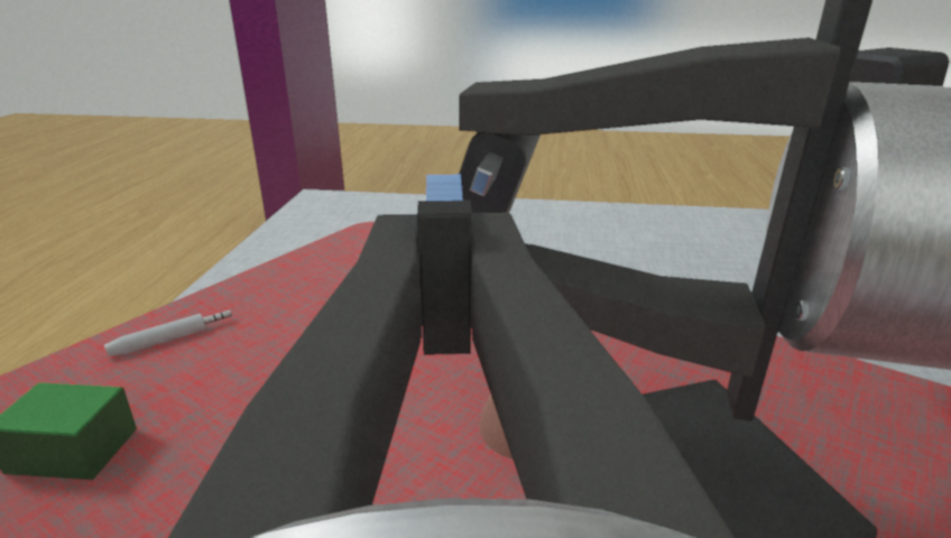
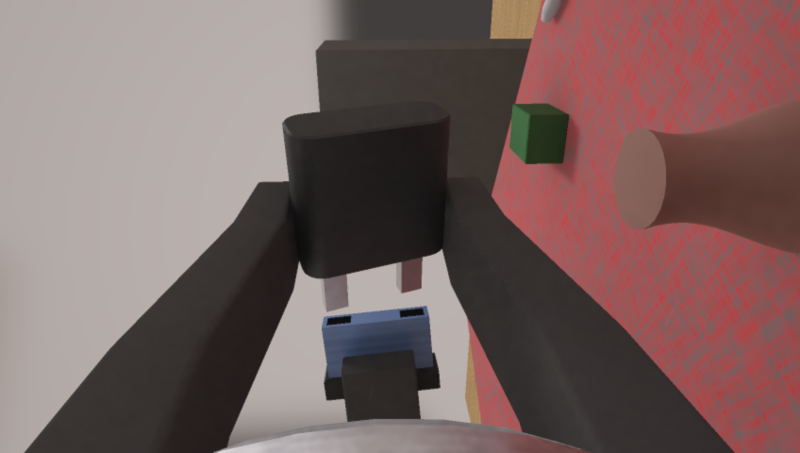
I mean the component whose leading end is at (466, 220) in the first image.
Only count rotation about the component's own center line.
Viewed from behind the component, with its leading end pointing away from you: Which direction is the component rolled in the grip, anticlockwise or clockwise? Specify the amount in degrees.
18.0° anticlockwise
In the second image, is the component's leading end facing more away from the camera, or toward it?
Away
